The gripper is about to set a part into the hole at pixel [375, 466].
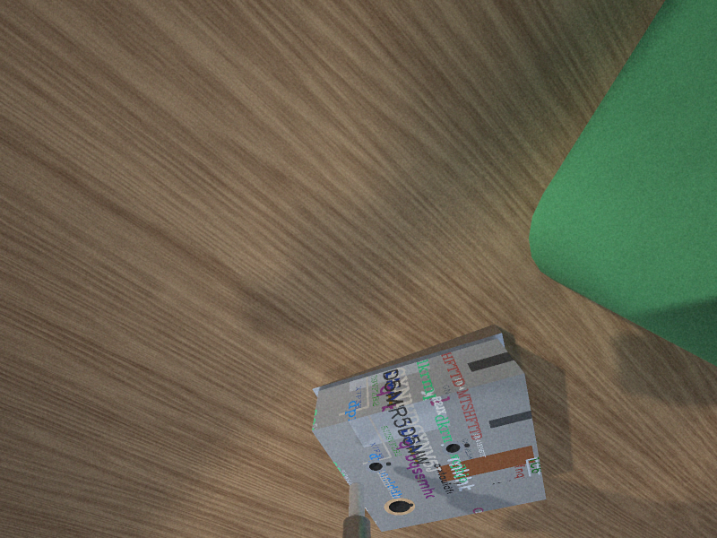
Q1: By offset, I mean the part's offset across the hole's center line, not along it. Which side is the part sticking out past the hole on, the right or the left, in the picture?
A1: left

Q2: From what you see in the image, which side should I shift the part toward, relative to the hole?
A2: The right

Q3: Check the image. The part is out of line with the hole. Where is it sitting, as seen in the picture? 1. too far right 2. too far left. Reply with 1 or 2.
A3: 2

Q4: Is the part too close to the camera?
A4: Yes.
